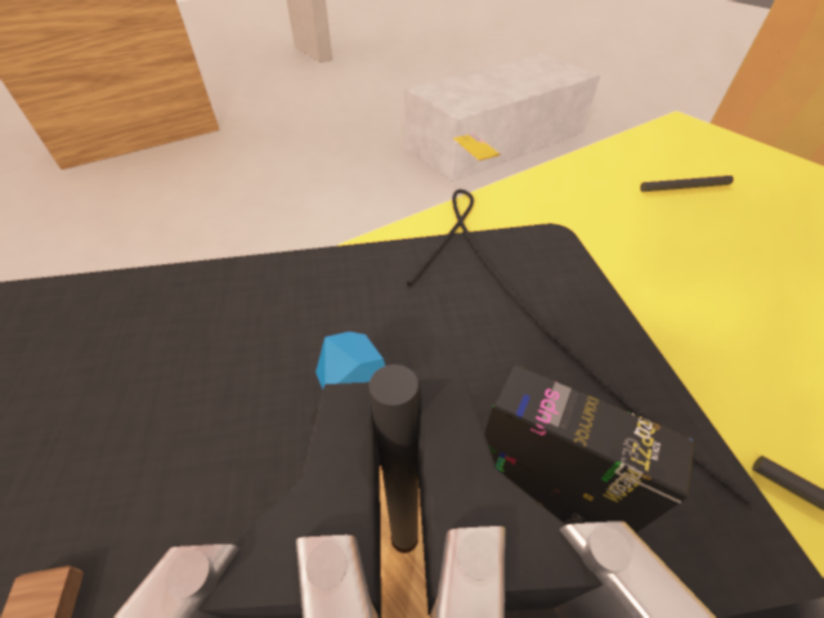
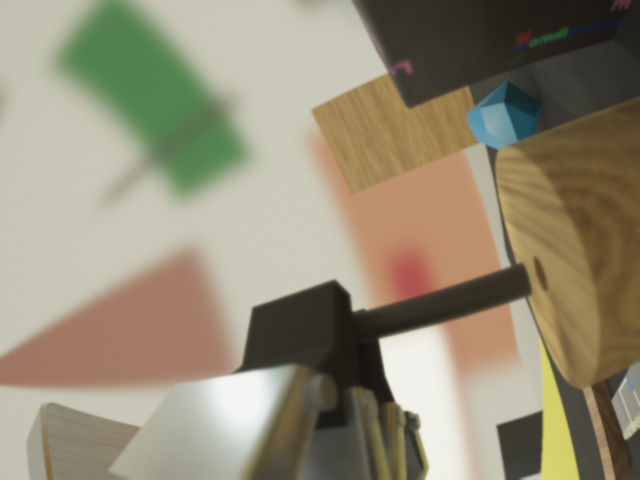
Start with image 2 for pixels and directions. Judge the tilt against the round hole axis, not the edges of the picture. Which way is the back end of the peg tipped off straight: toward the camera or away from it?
The back end is tipped away from the camera.
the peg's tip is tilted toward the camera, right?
yes
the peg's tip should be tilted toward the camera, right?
no
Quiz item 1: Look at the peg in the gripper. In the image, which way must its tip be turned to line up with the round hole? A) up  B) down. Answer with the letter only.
A
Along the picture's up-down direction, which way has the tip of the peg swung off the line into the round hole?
Downward
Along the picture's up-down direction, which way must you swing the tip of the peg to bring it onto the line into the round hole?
Upward
